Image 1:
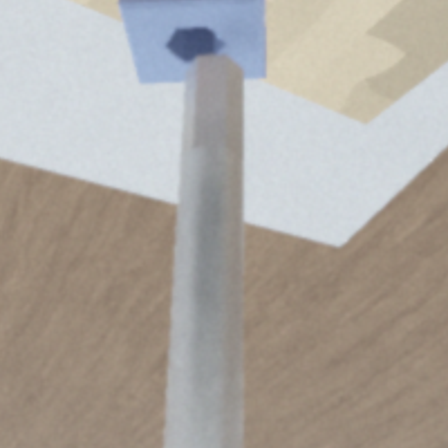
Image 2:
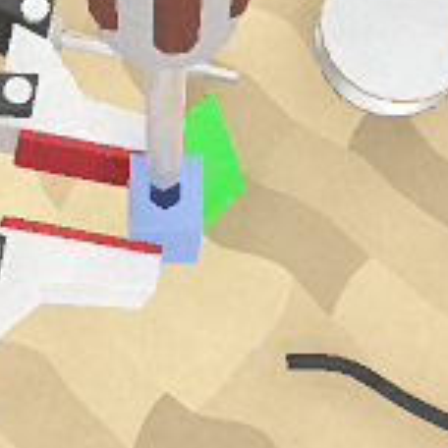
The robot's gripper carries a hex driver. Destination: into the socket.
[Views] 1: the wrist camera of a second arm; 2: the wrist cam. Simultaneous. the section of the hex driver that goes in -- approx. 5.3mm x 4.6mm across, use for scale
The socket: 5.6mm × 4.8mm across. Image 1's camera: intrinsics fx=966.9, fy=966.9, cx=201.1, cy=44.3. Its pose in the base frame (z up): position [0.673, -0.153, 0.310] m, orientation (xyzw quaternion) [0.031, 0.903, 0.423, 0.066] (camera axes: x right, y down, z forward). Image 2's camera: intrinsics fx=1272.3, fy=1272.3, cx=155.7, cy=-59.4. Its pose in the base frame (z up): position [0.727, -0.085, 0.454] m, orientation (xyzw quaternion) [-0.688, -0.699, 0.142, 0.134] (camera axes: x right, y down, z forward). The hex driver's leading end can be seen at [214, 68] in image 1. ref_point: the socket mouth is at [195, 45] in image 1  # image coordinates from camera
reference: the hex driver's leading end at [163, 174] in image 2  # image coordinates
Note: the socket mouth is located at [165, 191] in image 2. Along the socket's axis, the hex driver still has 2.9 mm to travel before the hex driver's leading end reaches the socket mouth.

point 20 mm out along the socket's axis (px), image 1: [185, 243]
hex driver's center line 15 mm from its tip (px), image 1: [210, 218]
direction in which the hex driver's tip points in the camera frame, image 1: [0.03, -0.77, 0.64]
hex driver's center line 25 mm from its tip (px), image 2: [164, 125]
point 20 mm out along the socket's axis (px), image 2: [165, 155]
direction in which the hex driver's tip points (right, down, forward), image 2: [0.00, 0.44, 0.90]
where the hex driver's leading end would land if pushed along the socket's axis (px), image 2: [163, 179]
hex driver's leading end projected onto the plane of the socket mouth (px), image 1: [215, 43]
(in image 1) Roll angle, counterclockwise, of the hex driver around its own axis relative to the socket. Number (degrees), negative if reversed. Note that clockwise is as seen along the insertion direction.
0
